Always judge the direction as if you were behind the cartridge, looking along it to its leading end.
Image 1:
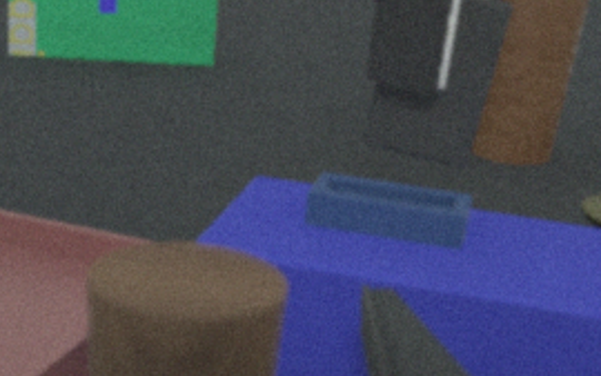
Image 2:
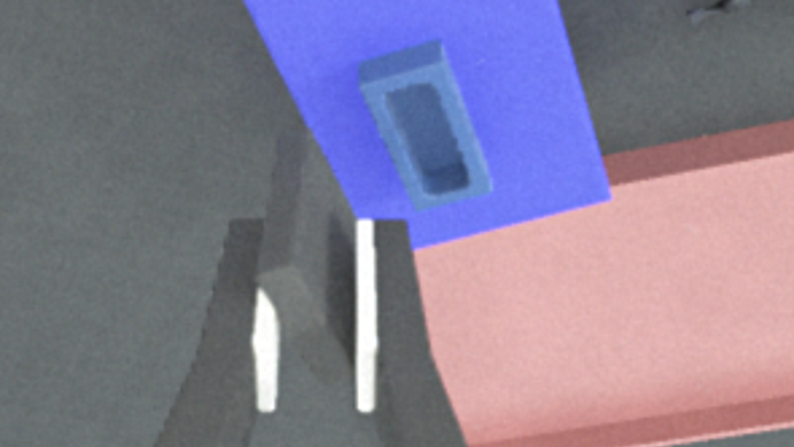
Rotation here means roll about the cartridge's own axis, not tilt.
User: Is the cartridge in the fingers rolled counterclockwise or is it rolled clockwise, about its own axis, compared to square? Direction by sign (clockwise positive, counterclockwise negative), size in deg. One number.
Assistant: -23
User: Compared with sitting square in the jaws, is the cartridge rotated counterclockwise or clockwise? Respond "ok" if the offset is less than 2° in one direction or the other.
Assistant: counterclockwise
